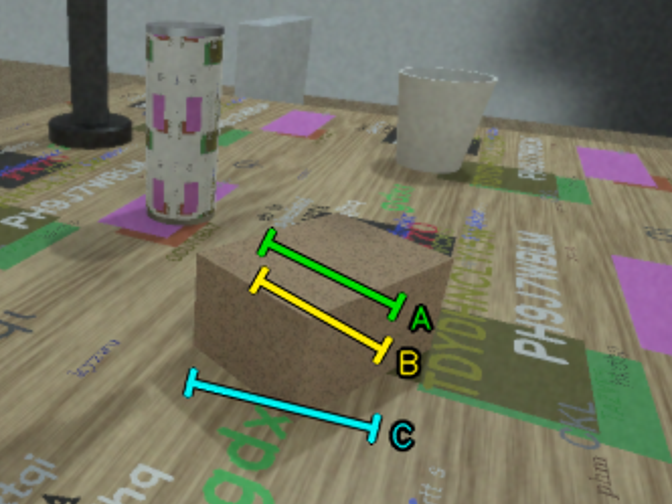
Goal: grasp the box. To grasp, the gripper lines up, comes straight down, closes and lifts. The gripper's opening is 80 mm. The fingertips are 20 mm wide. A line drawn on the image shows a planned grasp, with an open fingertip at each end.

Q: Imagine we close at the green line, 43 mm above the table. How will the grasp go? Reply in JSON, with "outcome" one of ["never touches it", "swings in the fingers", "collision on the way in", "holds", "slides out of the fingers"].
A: {"outcome": "holds"}
